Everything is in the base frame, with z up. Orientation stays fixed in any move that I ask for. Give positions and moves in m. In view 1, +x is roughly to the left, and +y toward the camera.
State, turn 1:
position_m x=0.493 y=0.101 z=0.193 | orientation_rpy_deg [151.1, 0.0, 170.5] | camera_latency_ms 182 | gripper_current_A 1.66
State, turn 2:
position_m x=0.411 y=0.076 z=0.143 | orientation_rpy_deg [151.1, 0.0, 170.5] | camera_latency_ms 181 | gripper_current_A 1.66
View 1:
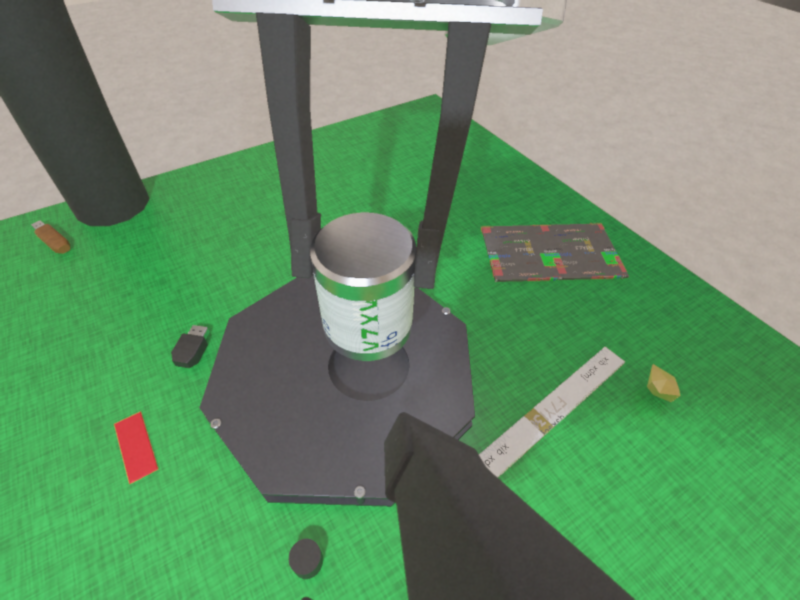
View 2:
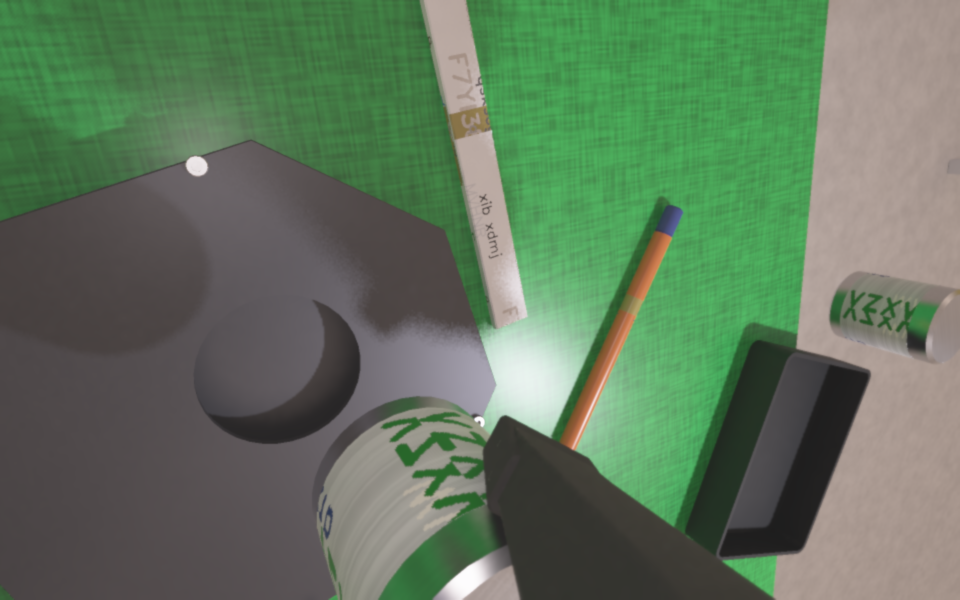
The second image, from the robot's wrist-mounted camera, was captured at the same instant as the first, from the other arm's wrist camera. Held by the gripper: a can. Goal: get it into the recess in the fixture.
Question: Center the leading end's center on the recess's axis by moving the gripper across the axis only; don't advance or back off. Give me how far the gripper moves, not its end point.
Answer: x=0.002 y=-0.022 z=0.000
